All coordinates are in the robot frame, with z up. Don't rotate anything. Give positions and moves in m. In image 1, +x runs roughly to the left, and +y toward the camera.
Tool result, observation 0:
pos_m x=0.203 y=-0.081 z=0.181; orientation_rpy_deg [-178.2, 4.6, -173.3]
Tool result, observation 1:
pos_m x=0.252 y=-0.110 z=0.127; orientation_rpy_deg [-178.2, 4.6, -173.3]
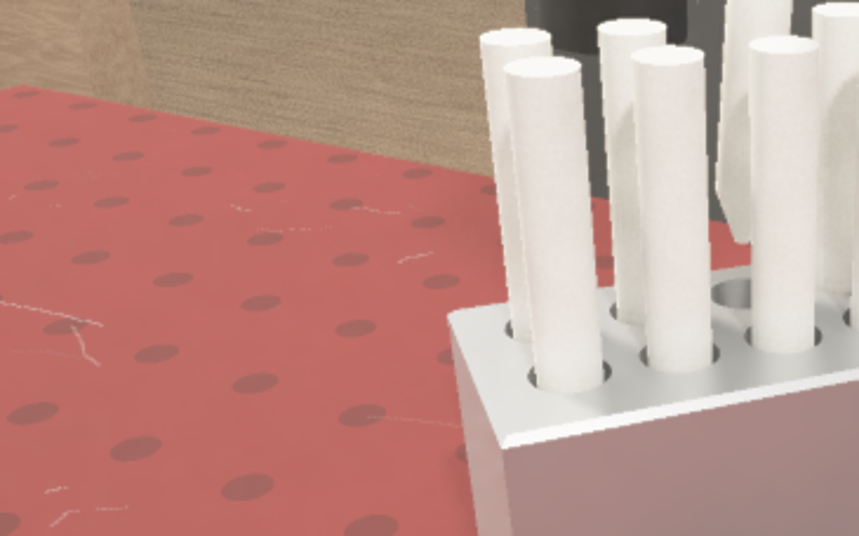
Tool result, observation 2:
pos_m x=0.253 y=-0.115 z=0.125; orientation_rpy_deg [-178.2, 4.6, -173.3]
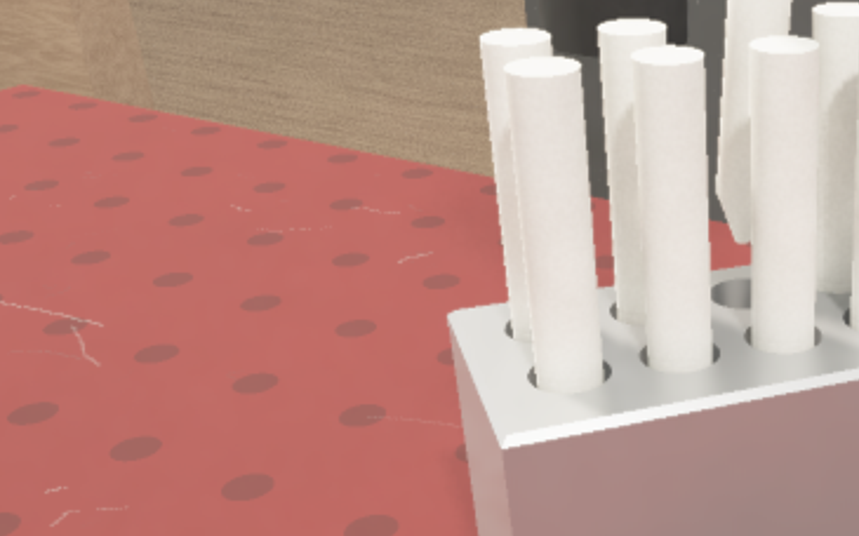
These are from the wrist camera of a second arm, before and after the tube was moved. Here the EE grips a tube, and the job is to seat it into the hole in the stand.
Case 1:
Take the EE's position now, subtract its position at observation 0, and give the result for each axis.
x=0.050 y=-0.034 z=-0.056
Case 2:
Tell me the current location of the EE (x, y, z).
x=0.253 y=-0.115 z=0.125
